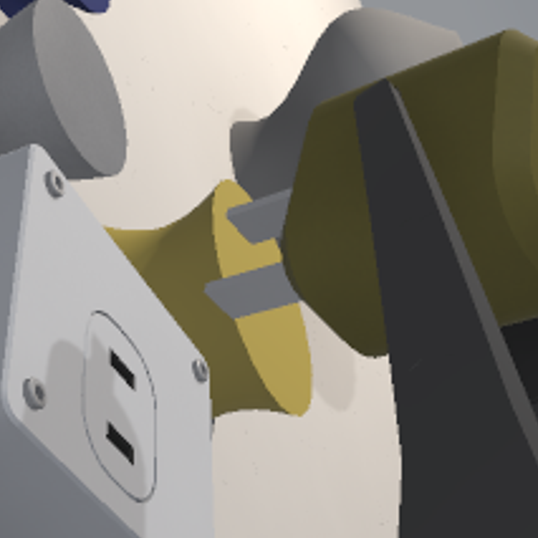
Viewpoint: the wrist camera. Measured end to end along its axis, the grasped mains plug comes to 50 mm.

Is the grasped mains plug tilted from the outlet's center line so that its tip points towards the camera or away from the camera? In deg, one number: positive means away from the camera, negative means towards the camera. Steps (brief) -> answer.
If it were straight, the grasped mains plug would be seen about 74° from end-on
It's seen about 54° from end-on
Its rear end leans 74 - 54 = 20° towards the camera, so its tip points away from the camera
=> 20
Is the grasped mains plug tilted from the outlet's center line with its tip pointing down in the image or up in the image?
Up
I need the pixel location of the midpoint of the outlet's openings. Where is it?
(121, 405)
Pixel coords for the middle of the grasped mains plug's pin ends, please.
(228, 264)
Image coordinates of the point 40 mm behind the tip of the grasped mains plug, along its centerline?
(495, 180)
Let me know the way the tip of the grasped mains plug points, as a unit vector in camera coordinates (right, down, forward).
[-0.73, 0.35, 0.58]
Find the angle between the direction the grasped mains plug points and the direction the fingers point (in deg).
70°
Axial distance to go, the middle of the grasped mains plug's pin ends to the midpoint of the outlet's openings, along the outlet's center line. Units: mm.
21.3 mm
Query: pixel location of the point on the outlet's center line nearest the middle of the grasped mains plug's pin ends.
(263, 363)
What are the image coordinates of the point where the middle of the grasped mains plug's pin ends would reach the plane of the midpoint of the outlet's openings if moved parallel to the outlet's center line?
(87, 310)
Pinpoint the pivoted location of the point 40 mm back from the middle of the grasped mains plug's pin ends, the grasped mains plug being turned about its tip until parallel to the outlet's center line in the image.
(514, 160)
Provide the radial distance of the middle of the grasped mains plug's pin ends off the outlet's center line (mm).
14.3 mm
